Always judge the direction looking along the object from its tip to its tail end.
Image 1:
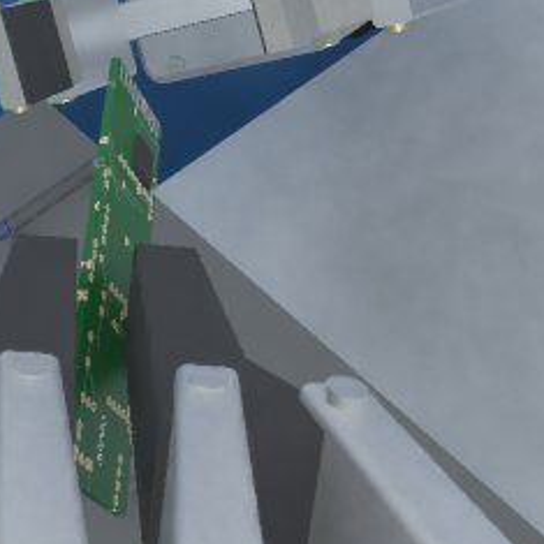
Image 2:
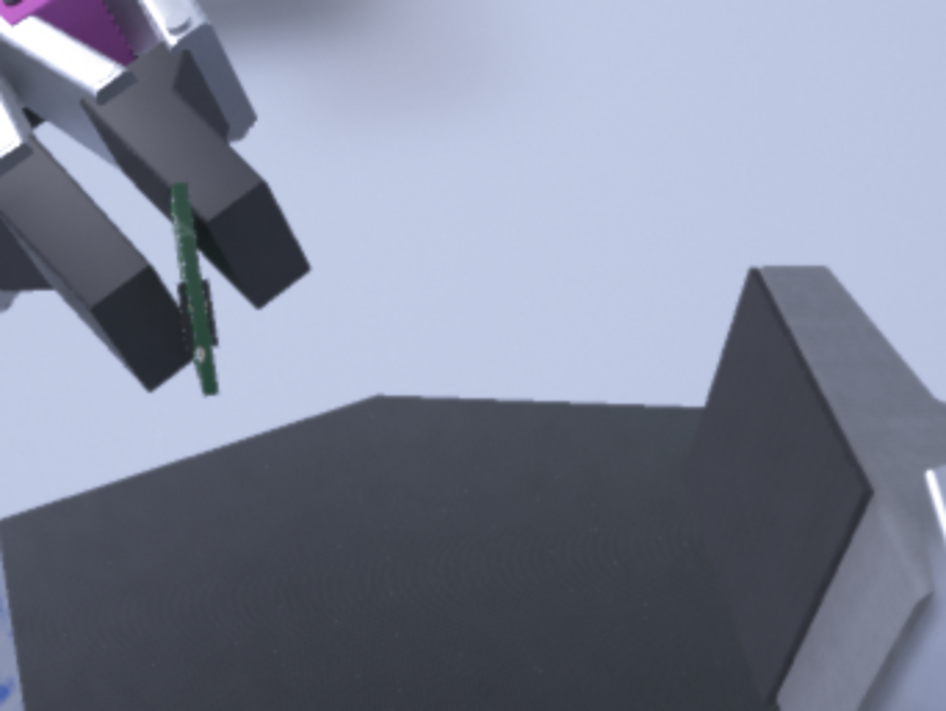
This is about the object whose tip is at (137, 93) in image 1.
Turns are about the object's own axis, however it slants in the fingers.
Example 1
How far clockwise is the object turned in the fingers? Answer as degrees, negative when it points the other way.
27.8
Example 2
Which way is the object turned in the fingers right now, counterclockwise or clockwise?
clockwise
